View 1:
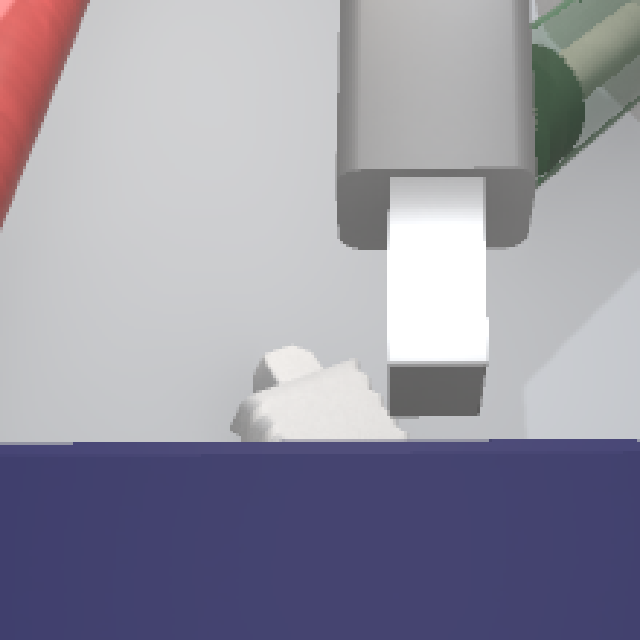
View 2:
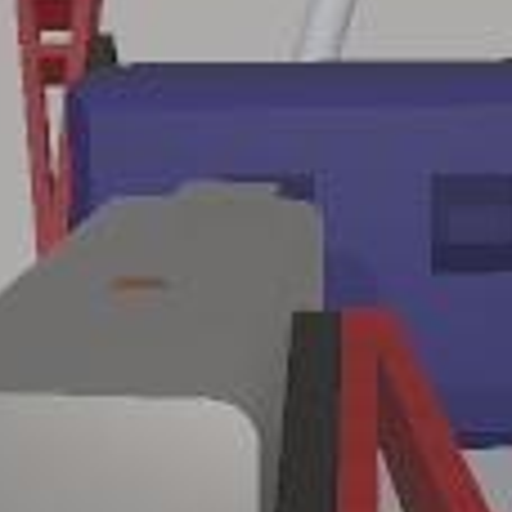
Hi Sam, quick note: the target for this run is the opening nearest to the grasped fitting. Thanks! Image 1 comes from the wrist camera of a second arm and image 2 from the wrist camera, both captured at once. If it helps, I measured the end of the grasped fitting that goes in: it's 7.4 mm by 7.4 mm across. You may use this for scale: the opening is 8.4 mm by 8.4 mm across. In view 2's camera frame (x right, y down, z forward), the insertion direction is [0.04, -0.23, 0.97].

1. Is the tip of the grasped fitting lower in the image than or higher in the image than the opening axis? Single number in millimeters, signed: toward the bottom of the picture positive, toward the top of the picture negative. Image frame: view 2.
-1.2

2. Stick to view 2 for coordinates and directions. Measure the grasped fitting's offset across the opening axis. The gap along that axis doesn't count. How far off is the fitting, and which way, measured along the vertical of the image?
1.2 mm toward the top

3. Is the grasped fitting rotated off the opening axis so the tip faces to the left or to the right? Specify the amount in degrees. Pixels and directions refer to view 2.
right, 1°

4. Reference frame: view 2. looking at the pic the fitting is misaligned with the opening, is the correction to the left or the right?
to the right

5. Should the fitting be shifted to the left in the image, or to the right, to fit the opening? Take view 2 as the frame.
It should be shifted to the right.
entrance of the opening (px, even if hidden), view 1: [410, 507]
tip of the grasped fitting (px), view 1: [435, 392]
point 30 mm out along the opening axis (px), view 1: [403, 178]
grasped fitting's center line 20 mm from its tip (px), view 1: [434, 177]
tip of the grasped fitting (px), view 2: [233, 226]
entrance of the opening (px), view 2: [265, 225]
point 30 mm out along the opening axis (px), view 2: [241, 290]
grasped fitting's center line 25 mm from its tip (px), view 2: [197, 284]
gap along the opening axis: 9.1 mm
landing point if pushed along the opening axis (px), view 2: [240, 211]
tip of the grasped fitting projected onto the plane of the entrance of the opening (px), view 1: [438, 499]
